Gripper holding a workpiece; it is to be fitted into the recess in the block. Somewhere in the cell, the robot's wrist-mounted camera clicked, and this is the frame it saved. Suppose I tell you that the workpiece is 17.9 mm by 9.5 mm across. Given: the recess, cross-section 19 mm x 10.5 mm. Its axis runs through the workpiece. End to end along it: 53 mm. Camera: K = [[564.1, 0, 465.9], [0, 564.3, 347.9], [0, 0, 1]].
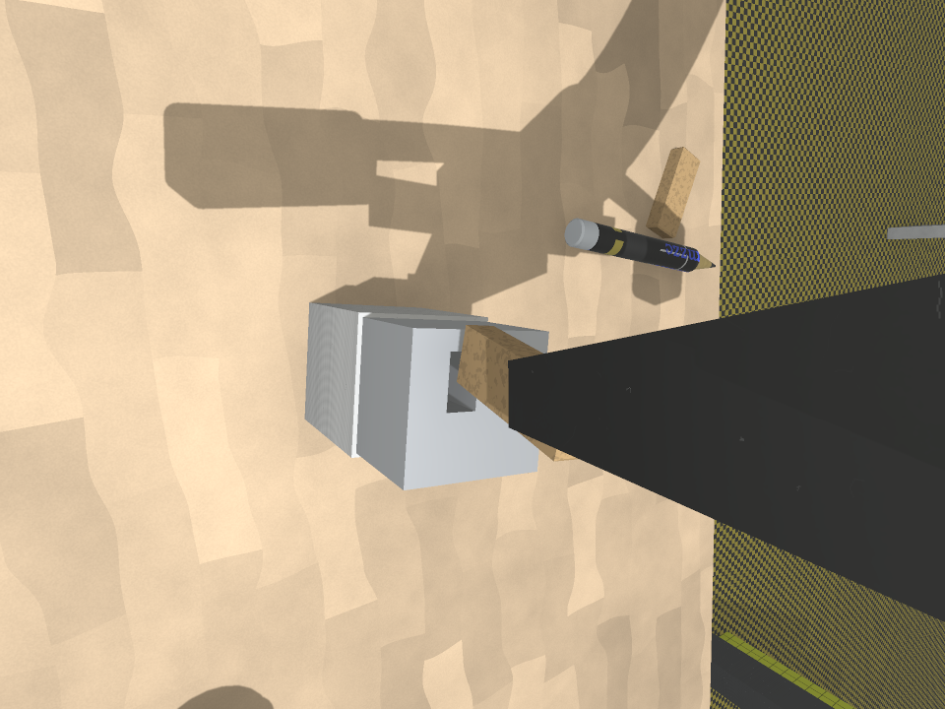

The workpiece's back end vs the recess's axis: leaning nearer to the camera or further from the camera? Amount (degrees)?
nearer, 1°
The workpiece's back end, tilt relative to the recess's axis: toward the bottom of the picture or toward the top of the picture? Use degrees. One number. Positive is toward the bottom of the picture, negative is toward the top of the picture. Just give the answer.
11
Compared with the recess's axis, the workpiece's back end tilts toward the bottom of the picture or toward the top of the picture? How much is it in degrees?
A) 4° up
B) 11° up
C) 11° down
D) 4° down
C
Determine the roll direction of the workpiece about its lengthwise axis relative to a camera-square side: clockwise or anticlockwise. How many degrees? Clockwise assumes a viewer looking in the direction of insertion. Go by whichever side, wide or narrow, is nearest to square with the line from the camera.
anticlockwise, 29°
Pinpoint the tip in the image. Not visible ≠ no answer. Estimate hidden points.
(473, 352)
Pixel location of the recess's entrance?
(463, 381)
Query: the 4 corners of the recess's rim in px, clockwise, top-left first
(450, 351), (479, 351), (475, 411), (446, 413)
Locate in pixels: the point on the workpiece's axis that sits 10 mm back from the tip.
(489, 363)
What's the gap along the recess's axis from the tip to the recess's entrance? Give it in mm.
3 mm
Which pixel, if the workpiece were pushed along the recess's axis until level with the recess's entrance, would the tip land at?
(468, 351)
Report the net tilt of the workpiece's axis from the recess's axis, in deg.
11°
